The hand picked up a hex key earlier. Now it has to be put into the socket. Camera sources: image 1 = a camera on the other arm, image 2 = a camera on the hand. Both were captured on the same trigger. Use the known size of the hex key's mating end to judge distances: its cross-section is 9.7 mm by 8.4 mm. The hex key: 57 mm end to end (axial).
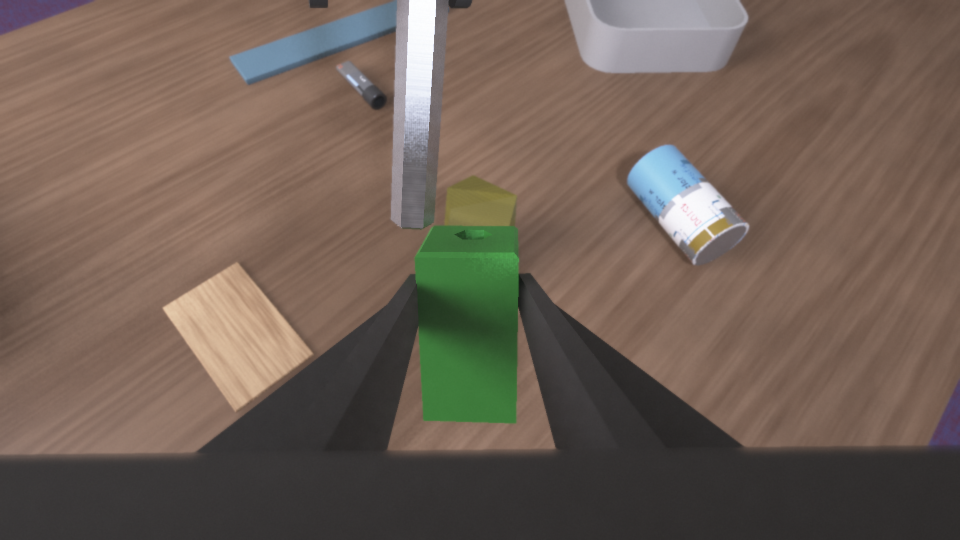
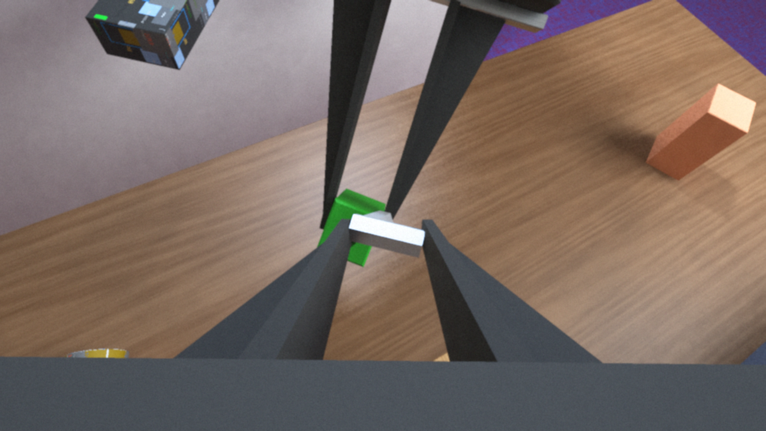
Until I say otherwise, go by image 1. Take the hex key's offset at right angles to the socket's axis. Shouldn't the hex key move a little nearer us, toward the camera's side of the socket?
No

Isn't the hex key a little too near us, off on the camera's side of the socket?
Yes

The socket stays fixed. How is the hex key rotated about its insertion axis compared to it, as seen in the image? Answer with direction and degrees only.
counterclockwise 9 degrees

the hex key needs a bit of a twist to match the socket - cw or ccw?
cw

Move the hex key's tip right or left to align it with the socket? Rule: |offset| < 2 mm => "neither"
right

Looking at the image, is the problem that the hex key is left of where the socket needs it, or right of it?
It's left of it.

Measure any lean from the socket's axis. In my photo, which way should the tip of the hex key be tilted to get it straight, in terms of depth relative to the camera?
Toward the camera

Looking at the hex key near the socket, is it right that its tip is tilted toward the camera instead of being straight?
No
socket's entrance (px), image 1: (473, 234)
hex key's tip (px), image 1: (412, 223)
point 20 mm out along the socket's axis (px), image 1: (472, 156)
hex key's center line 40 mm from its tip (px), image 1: (421, 31)
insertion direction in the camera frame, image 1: [0.01, 0.95, 0.32]
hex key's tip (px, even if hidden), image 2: (383, 220)
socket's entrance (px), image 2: (345, 239)
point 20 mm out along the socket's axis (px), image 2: (340, 250)
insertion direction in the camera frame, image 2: [0.04, -0.16, 0.99]
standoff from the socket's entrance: 7 mm
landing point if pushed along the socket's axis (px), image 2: (383, 218)
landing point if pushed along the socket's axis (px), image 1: (414, 253)

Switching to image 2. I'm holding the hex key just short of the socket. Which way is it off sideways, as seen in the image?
Right.

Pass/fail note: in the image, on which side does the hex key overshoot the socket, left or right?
Right
